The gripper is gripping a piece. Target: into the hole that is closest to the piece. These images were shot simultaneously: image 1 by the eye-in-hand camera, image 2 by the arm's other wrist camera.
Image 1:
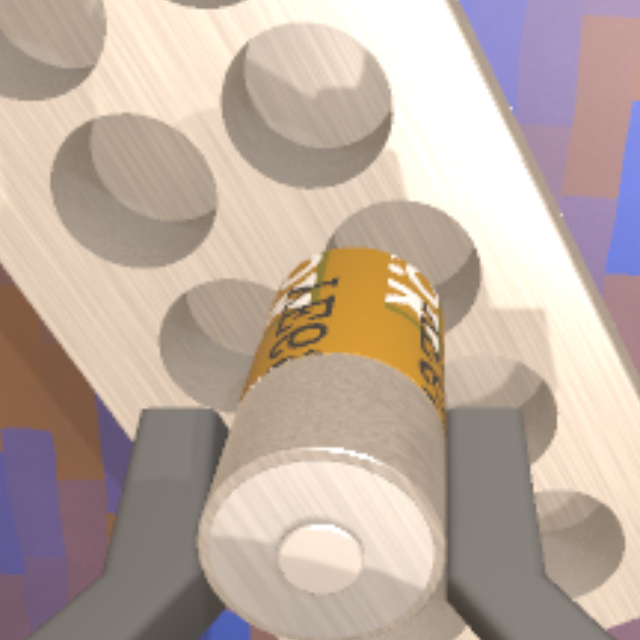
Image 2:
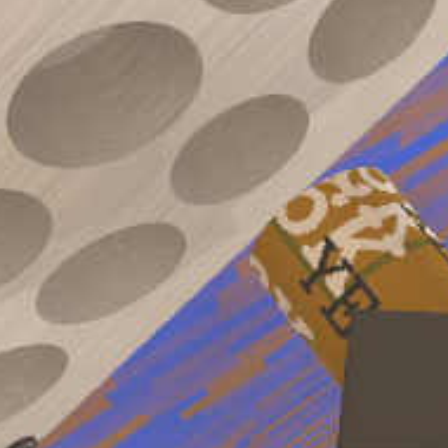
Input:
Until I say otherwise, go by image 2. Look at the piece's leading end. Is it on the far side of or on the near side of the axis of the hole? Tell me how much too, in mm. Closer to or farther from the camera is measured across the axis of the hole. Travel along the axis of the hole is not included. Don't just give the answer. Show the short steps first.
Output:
Image 2: tip at (319, 221), hole at (242, 151)
Image 1: tip at (357, 325), hole at (401, 274)
Let g be the gap along the axis, d the offset away from image 2's camera, and s the offset to the right in image 2
s ≈ 2.9 mm
In image 2 it looks 16.0 mm out along the axis: 0.86 g + 0.51 d - 0.01 s = 16.0
In image 1 it looks -5.8 mm across the axis (right is positive): 0.97 d - 0.26 s = -5.8
Solving: g = 21.7 mm, d = -5.2 mm
Answer: near side, 5.2 mm
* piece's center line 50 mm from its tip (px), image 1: (321, 553)
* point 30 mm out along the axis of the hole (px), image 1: (393, 365)
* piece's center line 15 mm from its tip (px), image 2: (374, 290)
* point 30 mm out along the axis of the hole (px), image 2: (341, 278)
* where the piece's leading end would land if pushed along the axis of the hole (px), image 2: (246, 129)
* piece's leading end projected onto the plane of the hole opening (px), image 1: (367, 264)
